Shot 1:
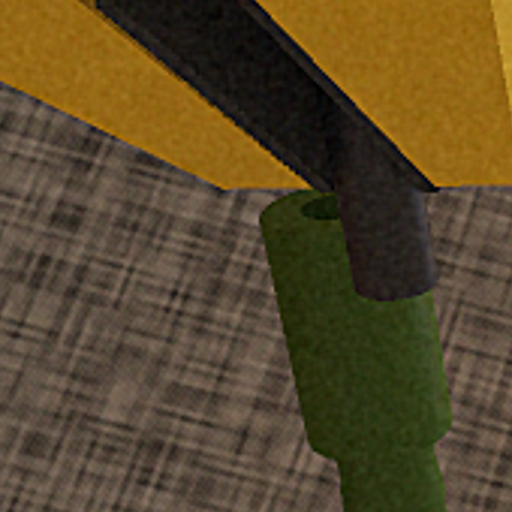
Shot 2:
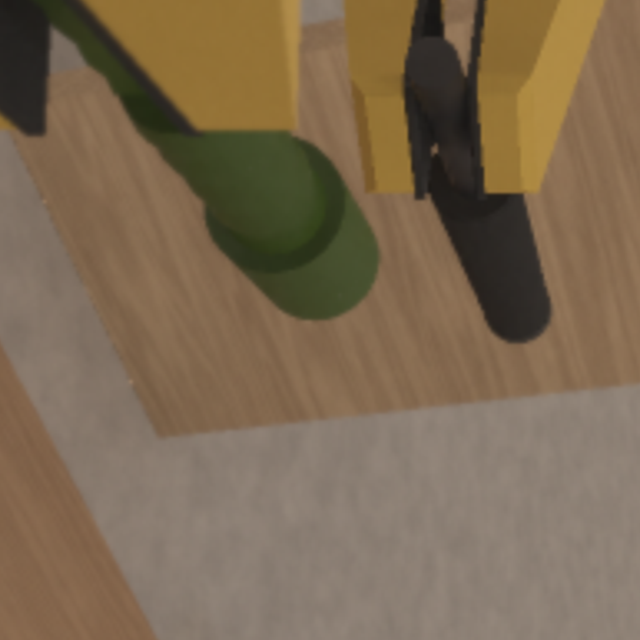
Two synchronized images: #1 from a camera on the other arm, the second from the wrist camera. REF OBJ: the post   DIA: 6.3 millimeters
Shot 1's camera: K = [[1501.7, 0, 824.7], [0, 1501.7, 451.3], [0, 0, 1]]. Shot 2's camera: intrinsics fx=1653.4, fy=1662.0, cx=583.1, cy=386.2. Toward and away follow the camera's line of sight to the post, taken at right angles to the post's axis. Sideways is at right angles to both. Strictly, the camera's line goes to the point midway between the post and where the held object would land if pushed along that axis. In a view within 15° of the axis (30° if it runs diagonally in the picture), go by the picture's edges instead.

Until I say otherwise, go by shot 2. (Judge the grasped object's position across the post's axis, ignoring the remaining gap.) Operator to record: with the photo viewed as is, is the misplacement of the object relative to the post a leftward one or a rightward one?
Leftward

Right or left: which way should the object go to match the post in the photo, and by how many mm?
Right, 21.9 mm

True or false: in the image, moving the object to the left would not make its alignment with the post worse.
False

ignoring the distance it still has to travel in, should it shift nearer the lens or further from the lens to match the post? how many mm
further from the lens, 15.1 mm

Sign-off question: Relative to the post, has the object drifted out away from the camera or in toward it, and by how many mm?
In toward the camera, 15.1 mm

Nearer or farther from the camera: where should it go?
farther
